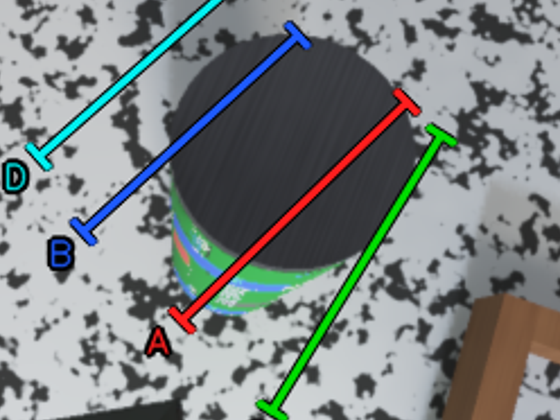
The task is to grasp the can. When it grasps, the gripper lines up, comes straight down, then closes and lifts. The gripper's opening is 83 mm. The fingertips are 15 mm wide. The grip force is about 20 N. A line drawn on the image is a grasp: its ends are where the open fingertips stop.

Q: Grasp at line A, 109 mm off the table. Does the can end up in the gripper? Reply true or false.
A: true
